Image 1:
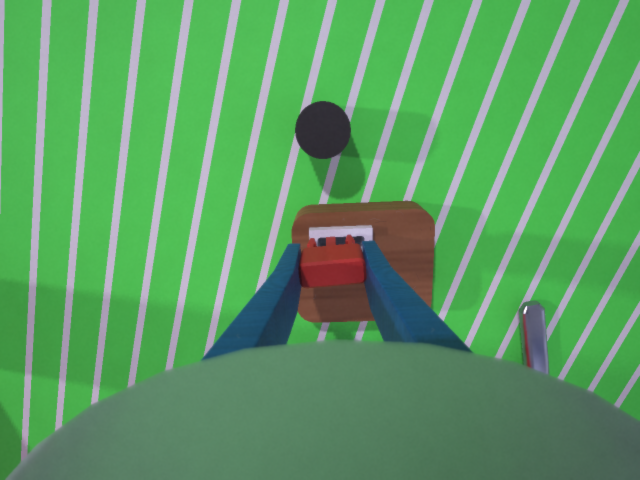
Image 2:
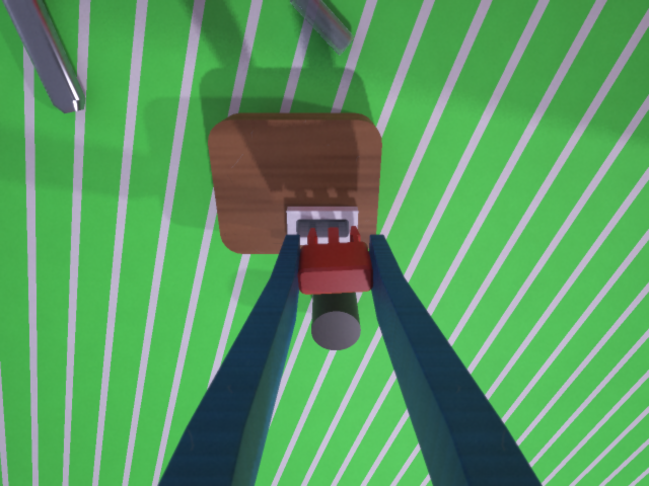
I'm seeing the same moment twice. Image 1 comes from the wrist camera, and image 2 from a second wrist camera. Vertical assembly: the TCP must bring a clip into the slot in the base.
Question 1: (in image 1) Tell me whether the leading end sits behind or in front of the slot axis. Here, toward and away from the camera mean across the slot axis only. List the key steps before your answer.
Image 1: leading end at (331, 243), slot at (341, 245)
Image 2: leading end at (333, 234), slot at (322, 228)
Let g be the gap along the axis, d the offset away from image 1's camera, and s the offset to the right in image 1
s ≈ -4.6 mm
In image 1 it looks -1.2 mm out along the axis: 0.31 g + 0.95 d + 0.04 s = -1.2
In image 2 it looks 2.7 mm out along the axis: 0.41 g - 0.91 d + 0.05 s = 2.7
Solving: g = 2.8 mm, d = -2.0 mm
=> In front

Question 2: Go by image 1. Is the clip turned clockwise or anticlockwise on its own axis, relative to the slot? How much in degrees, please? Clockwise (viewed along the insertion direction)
Anticlockwise, 3°

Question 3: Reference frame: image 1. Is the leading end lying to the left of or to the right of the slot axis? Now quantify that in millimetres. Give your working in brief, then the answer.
Leading end at (331, 243), slot at (341, 245)
Gap along the axis ≈ 2.7 mm
Pushed straight in, it lands at (331, 242)
Its miss has a component of 9.6 px to the left
Scale that way ≈ 2.1 px/mm
Offset = 9.6 / 2.1 = 4.6 mm
=> Left, 4.6 mm

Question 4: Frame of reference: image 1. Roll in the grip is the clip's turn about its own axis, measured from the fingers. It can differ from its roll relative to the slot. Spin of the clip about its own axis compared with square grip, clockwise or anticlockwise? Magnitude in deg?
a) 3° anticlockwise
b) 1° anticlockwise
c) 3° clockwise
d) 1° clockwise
a

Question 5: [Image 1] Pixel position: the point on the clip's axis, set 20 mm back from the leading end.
(331, 258)

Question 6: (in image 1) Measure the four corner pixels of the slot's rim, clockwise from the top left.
(317, 237), (364, 235), (364, 252), (318, 254)

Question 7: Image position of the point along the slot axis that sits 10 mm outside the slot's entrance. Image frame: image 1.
(341, 252)

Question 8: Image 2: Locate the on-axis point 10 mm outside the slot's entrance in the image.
(322, 238)

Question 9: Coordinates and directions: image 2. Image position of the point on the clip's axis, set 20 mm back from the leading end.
(334, 257)

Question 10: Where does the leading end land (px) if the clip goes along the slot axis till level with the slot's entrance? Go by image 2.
(333, 232)

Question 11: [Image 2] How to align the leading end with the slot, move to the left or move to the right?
Left

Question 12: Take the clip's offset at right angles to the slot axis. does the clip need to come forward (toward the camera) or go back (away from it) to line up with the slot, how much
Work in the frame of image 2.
forward, 1.9 mm

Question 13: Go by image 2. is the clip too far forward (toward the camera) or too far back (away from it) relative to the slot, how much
too far back, 1.9 mm
